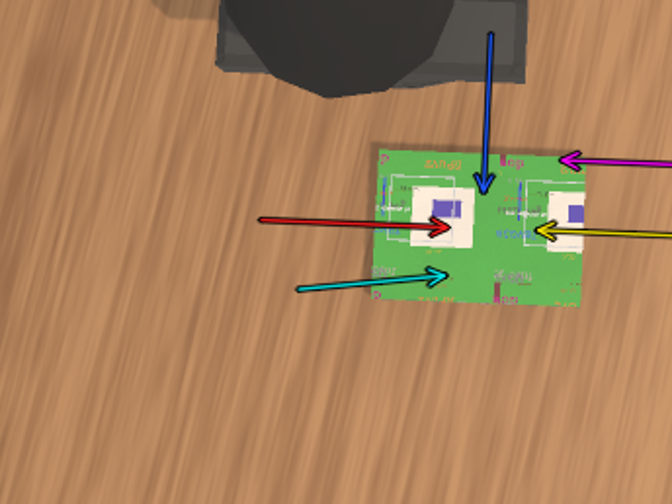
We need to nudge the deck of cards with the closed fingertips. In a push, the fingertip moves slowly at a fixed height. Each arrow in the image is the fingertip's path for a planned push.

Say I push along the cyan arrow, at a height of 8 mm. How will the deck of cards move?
It slides, and turns counterclockwise by about 15° (seen from above).
